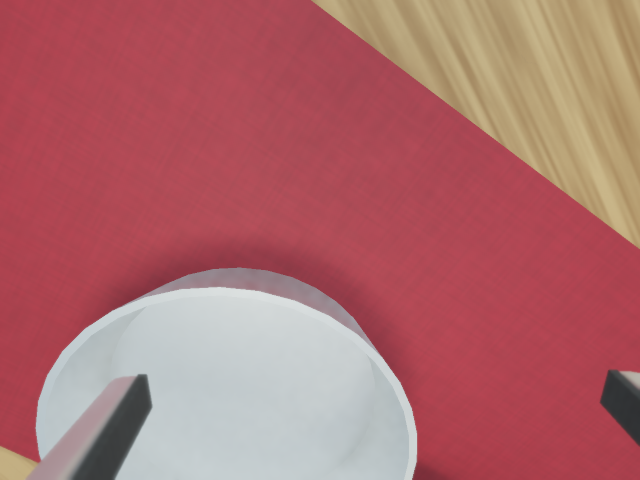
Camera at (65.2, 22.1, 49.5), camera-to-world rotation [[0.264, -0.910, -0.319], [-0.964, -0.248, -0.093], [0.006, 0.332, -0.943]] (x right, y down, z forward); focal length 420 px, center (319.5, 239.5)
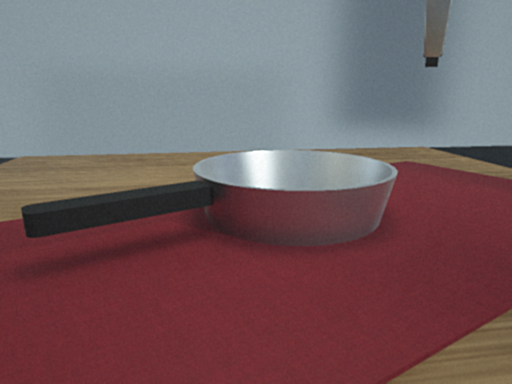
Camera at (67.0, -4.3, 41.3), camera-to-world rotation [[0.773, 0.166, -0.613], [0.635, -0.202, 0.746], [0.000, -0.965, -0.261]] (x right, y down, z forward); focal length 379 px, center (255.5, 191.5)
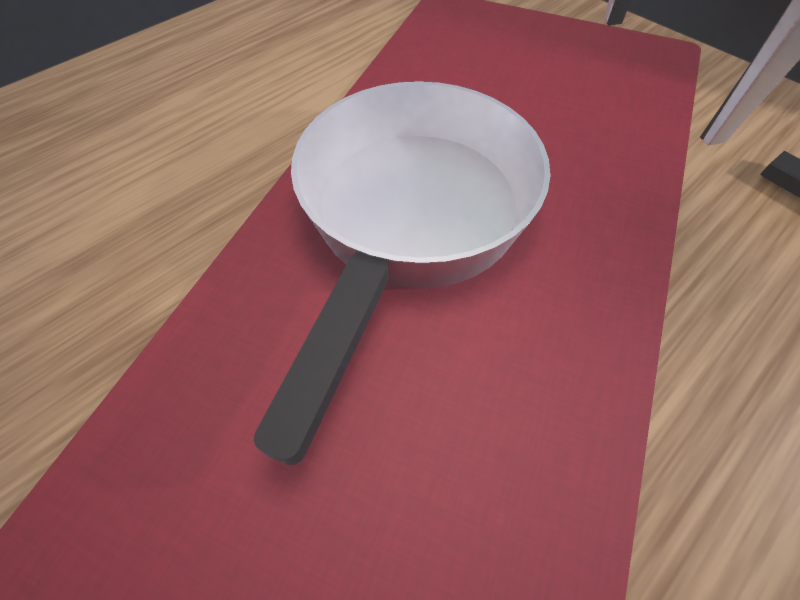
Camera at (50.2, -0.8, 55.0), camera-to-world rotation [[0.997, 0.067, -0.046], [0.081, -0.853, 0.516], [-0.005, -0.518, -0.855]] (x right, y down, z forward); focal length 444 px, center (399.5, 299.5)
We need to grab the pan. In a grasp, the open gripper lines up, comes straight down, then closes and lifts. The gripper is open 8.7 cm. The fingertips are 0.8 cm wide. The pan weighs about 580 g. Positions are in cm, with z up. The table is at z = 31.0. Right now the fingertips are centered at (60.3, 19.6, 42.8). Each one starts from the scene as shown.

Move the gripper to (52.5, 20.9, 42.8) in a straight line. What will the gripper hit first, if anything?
Nothing

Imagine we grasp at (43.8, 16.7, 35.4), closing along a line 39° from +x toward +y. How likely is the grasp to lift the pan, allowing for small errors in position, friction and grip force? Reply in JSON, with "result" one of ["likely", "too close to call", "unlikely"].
{"result": "unlikely"}
